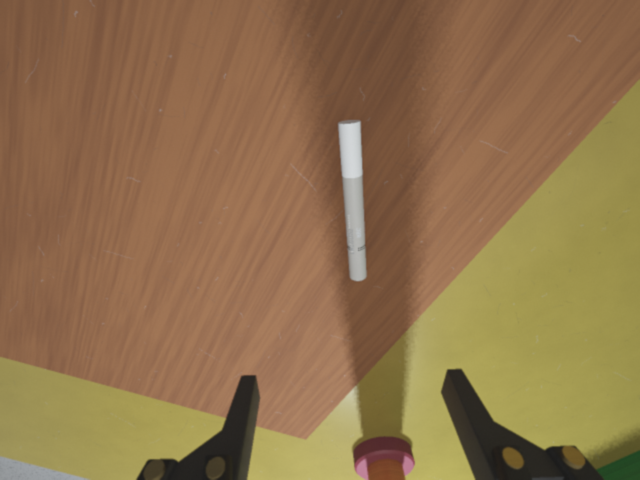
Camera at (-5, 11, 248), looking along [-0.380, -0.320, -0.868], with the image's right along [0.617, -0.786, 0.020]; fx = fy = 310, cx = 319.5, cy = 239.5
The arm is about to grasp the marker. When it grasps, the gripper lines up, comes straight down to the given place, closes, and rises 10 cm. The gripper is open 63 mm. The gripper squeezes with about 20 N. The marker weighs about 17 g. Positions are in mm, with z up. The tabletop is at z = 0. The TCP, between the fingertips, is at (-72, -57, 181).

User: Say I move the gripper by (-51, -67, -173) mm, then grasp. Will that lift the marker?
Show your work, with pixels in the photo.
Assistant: Open fingertips: (316, 276) and (382, 274)
Their height above the table: 8 mm
Way in: clear.
The fingers overlap it by 8 mm from their tips.
Width at the pads: 15 mm
Once gripped, the pads press on it head-on.
Weight: about 17 g
Center of mass: (354, 208), 68 mm horizontally from the middle of where it's gripped
The pads can hold that.
Answer: Yes.
